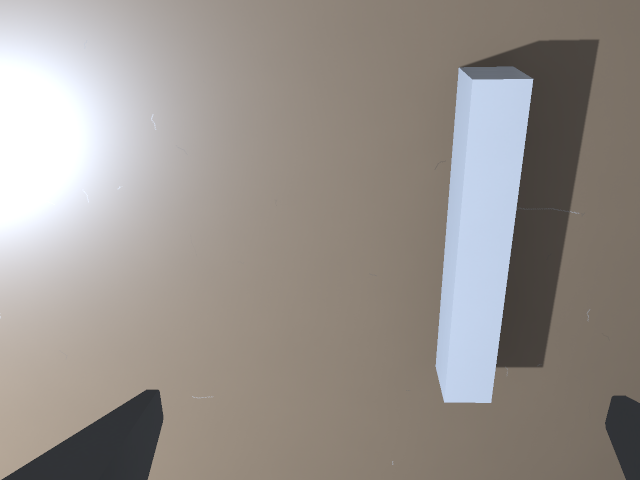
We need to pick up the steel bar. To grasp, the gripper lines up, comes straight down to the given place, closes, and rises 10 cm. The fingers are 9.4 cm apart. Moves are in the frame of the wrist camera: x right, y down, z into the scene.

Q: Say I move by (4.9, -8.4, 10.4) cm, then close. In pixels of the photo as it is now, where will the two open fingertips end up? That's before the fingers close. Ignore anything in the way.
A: (359, 114) and (605, 114)

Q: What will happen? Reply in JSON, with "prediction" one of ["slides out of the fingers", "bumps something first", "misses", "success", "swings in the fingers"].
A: {"prediction": "swings in the fingers"}
